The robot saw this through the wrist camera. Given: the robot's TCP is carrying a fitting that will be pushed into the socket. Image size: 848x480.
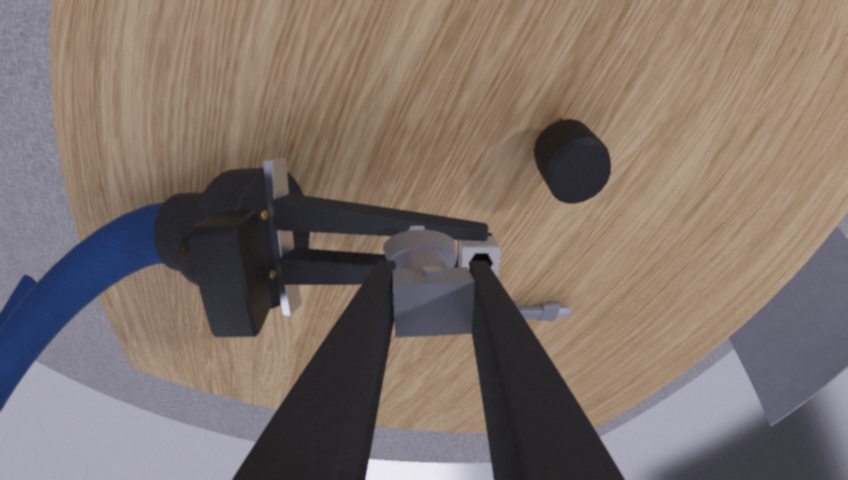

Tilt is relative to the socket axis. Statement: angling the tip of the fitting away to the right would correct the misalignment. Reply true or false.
true
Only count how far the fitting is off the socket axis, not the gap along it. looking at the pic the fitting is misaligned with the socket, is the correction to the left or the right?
to the right
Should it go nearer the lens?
No
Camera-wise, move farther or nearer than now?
Farther
